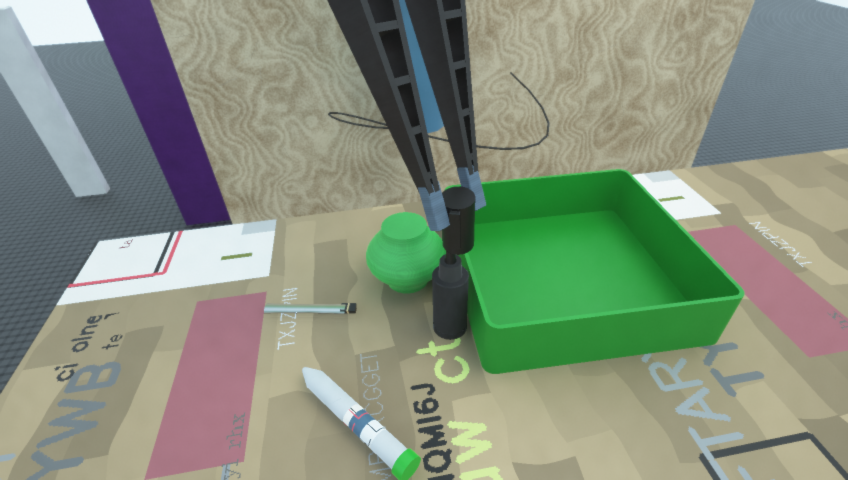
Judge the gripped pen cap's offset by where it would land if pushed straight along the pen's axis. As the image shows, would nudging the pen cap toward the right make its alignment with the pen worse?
Yes
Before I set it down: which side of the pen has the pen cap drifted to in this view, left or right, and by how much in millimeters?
Right, 4.2 millimeters
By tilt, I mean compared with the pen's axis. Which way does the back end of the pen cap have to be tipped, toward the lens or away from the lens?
Away from the lens
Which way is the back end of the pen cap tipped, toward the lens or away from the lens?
Toward the lens
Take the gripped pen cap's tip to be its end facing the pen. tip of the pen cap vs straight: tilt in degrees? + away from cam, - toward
+7°
